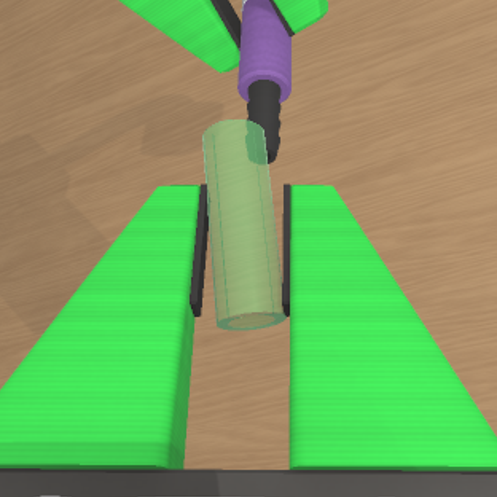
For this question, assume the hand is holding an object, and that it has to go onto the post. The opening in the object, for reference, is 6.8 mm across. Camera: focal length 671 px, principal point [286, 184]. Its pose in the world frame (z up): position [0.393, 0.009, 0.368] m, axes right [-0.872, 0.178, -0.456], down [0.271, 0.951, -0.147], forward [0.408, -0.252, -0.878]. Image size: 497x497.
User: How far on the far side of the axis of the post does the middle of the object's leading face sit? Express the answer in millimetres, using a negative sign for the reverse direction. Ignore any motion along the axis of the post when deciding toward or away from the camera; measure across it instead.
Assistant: -8.0

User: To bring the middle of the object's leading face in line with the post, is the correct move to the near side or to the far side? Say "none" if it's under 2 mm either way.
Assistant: Far side

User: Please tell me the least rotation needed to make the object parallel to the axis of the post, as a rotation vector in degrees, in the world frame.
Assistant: [11, 1, -2]

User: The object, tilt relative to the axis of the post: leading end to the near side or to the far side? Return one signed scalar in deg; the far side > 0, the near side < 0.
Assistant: -8

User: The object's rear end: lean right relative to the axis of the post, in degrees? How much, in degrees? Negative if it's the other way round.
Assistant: 8

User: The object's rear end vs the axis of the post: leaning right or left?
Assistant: Right

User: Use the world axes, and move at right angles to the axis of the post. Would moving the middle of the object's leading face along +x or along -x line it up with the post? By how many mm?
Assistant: 0.2 mm +x

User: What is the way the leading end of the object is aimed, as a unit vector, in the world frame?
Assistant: [0.03, -0.98, -0.19]

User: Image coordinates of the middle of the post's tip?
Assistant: [262, 156]

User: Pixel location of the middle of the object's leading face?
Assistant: [233, 134]

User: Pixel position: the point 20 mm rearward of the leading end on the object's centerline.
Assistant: [244, 248]

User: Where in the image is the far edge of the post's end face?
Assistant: [261, 164]

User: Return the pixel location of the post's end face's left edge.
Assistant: [248, 155]

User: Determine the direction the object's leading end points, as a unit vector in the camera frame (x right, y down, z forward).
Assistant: [-0.12, -0.90, 0.42]

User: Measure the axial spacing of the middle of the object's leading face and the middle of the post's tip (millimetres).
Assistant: 1.7

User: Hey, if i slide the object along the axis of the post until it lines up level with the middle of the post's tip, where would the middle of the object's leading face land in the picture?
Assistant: [233, 126]

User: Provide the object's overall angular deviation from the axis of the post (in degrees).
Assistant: 12
